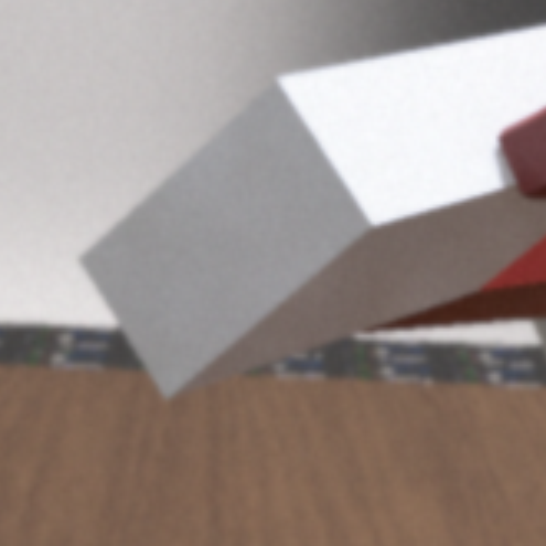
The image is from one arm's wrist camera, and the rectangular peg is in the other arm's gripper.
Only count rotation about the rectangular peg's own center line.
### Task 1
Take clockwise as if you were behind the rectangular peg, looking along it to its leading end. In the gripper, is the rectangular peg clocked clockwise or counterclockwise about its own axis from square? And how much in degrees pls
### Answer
clockwise, 12°
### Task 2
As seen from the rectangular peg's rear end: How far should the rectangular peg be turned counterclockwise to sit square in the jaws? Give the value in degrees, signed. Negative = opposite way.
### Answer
12
